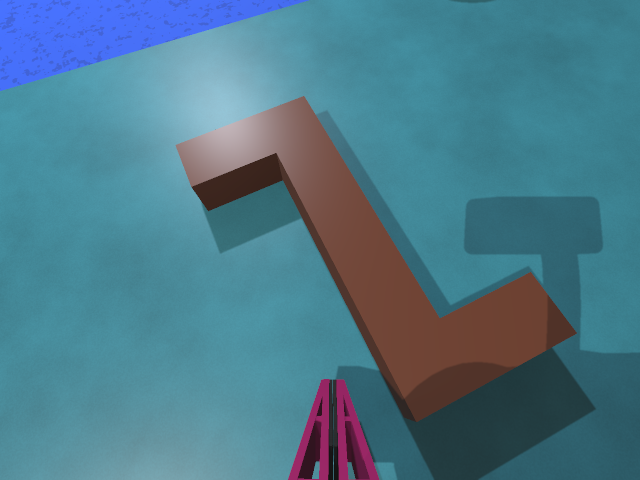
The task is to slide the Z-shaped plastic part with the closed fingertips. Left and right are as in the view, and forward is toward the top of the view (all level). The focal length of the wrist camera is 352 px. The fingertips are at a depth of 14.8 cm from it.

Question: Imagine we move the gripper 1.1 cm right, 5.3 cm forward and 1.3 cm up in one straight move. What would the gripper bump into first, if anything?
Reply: The Z-shaped plastic part

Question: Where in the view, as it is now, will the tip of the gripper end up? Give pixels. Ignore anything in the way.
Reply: (355, 265)

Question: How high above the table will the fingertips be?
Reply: 2.5 cm

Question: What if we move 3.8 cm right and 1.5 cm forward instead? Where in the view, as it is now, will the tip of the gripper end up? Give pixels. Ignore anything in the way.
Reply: (420, 358)

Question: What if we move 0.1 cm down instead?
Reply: (332, 395)

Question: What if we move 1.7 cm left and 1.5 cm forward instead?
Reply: (294, 358)

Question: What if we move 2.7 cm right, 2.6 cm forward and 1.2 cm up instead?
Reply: (396, 327)
